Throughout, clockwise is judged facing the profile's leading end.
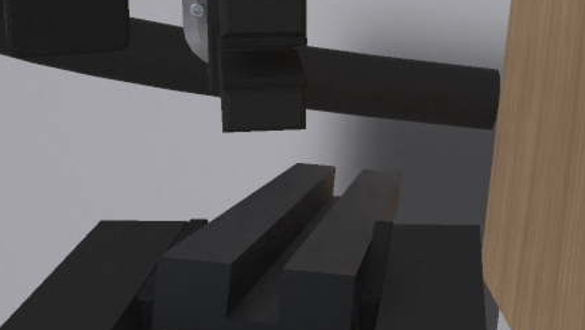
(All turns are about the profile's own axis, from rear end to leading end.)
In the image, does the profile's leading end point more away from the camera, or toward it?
away
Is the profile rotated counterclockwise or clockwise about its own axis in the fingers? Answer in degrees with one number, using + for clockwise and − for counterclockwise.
-5
